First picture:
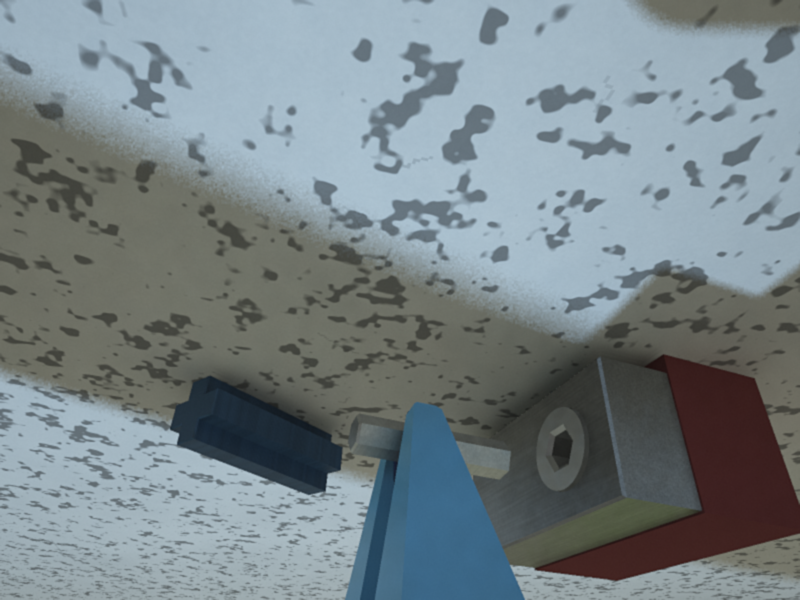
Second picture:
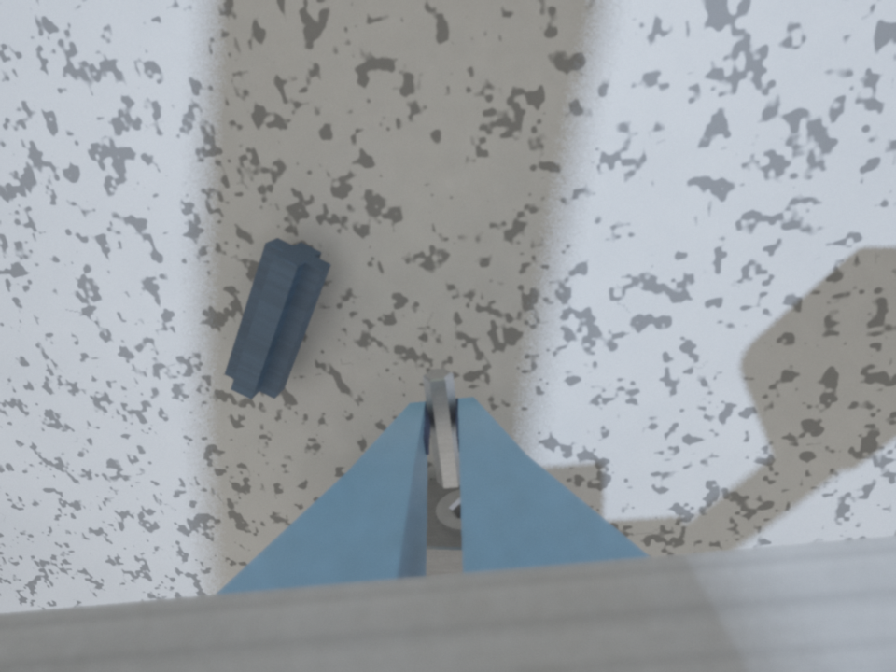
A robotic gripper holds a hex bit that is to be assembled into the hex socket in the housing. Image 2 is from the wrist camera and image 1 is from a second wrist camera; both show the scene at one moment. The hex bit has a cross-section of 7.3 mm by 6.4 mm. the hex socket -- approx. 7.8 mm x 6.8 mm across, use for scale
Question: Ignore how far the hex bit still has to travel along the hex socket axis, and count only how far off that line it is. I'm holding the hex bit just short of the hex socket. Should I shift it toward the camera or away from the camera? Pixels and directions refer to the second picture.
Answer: I should shift it away from the camera.
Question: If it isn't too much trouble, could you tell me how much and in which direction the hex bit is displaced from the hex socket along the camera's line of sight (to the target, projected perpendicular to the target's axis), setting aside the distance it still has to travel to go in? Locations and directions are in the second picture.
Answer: 3.2 mm toward the camera
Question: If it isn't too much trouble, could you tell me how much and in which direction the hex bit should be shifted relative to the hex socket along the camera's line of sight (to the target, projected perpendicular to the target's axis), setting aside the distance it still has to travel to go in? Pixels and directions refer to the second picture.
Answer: 3.2 mm away from the camera
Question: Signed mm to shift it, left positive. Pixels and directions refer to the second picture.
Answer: -3.2 mm
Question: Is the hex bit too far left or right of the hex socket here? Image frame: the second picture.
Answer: left
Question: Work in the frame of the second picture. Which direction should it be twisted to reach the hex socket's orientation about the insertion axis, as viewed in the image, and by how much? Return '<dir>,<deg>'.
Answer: clockwise,9
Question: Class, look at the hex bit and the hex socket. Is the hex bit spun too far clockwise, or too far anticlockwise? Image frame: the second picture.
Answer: anticlockwise
